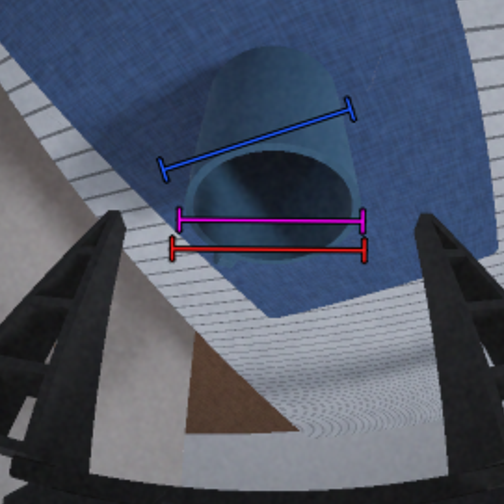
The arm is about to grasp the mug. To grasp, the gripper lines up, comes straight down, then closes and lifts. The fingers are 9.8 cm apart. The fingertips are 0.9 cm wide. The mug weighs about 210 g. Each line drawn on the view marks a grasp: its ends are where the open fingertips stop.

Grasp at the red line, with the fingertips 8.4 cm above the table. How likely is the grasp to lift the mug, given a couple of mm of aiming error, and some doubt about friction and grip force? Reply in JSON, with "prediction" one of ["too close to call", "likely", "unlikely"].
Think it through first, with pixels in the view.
Open fingertips: (172, 248) and (364, 250)
Way in: clear.
The fingers overlap it by 0.4 cm from their tips.
They only catch its edge, so the first finger pushes it aside.
Answer: {"prediction": "unlikely"}
